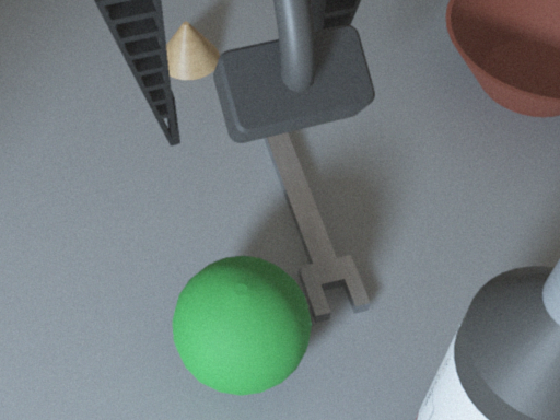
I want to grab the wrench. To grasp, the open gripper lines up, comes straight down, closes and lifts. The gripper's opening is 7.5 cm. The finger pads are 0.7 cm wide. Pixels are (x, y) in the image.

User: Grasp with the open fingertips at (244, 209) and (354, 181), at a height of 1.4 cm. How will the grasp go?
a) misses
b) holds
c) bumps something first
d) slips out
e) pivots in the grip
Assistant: a
